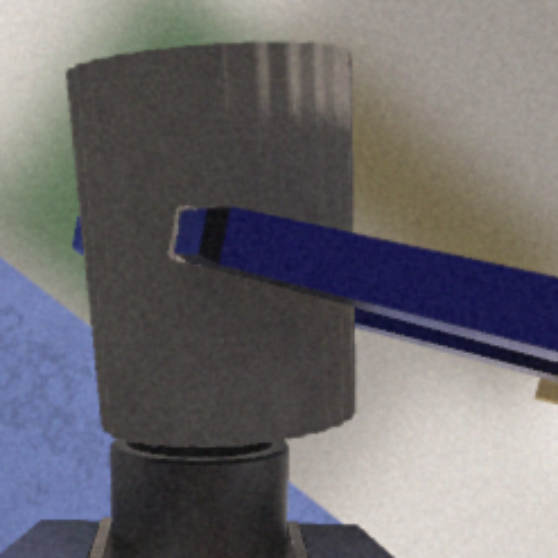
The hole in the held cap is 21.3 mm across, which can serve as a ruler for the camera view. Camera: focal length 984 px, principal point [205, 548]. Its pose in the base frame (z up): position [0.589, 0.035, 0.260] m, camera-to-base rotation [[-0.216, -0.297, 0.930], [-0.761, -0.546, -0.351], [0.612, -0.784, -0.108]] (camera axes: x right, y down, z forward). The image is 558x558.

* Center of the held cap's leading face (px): [227, 416]
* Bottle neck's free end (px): [199, 441]
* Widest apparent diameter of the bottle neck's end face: 180 px
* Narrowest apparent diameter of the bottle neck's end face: 36 px
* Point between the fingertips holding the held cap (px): [126, 231]
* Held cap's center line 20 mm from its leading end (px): [215, 204]
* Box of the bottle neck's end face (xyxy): [110, 425, 289, 461]
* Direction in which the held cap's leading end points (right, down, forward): [0.06, 0.94, 0.34]
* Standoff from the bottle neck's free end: 4.6 mm
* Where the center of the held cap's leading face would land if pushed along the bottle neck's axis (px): [227, 461]
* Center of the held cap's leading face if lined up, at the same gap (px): [199, 400]
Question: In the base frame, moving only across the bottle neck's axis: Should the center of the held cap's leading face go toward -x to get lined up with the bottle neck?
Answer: No
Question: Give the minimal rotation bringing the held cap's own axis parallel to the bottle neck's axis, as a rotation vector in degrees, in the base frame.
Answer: [4, 1, -1]
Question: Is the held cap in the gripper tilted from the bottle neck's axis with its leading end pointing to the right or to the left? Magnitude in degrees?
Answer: 4 deg right
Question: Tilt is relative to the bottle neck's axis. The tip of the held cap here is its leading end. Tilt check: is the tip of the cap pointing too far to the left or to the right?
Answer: right
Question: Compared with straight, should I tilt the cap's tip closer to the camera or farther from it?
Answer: Closer to the camera.
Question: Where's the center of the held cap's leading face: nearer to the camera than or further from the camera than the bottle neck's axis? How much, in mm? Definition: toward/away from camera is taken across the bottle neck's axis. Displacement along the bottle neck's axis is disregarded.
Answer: 10.0 mm nearer
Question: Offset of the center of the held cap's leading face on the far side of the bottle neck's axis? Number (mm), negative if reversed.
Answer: -10.0
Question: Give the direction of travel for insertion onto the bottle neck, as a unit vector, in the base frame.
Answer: [0.00, -0.62, -0.78]
